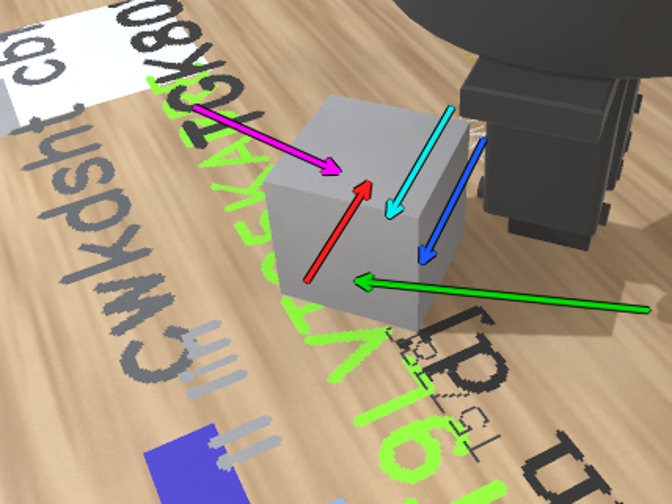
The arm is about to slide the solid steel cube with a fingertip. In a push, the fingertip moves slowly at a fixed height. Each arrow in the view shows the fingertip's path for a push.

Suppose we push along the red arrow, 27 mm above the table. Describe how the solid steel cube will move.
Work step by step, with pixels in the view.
The push goes from [306, 280] to [368, 183].
In the view, it goes mostly up.
The center of mass is at [372, 210]. Projected to the push's height, it's at [371, 177].
The push's line passes through the center of mass.
Pushing up, through the center of mass, slides it with almost no turn.
Answer: It slides along with almost no turn.
